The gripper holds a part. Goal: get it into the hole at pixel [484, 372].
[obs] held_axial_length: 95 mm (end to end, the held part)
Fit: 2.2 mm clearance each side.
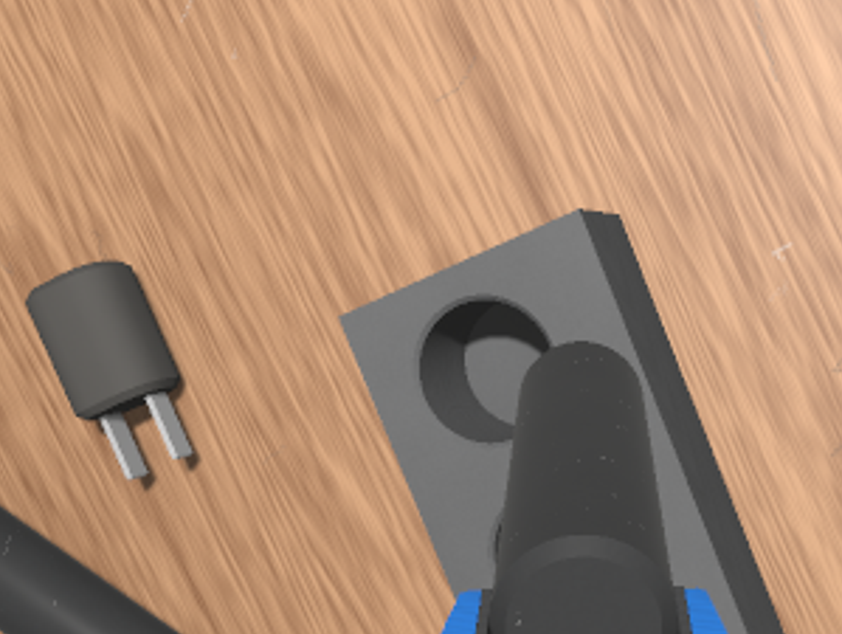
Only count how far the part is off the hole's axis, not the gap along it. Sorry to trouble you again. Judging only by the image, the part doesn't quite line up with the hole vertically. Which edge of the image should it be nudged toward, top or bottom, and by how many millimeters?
Top, 10.1 mm
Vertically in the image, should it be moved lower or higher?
Higher
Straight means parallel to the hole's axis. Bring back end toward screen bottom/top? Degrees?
Toward screen top, 15°
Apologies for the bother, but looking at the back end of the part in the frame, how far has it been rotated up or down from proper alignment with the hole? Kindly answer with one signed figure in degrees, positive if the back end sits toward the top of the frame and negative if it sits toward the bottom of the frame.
-15°
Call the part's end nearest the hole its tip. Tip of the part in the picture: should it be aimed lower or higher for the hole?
lower
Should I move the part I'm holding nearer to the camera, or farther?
I should move it farther.
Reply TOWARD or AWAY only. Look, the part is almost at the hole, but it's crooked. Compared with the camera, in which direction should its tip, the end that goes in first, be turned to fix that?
TOWARD
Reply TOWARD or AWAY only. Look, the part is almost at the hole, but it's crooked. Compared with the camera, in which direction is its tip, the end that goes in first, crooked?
AWAY
